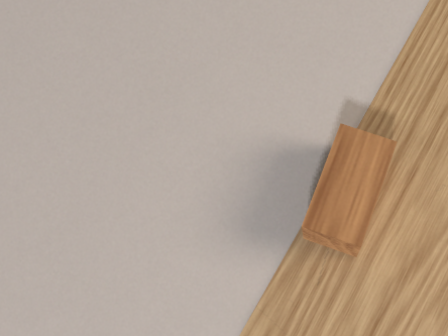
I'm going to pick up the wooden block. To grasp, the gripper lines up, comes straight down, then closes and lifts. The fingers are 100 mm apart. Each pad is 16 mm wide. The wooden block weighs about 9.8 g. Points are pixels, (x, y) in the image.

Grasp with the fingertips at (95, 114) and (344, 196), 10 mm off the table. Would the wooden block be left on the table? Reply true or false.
true
